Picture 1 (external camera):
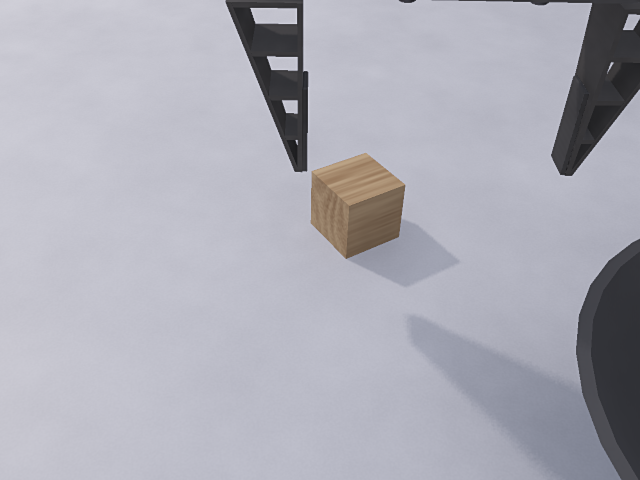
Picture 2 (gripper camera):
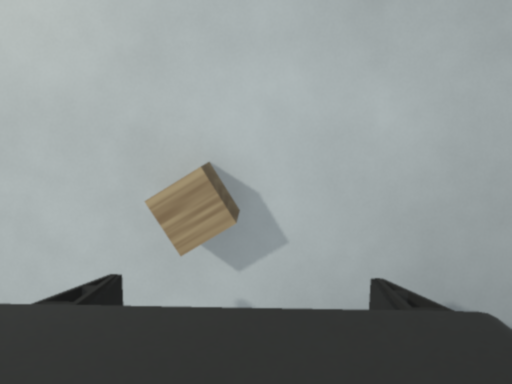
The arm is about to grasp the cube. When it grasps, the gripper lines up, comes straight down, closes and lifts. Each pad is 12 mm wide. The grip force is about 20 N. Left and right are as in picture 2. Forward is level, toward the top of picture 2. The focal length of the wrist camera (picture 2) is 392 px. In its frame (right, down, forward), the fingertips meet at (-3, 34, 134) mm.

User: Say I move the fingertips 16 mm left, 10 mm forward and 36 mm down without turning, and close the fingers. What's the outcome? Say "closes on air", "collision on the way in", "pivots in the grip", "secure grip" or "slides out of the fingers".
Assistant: slides out of the fingers

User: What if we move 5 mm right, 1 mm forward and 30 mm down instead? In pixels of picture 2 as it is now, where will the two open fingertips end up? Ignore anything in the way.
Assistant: (159, 259) and (361, 262)

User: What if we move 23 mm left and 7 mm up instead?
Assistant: (45, 298) and (303, 302)
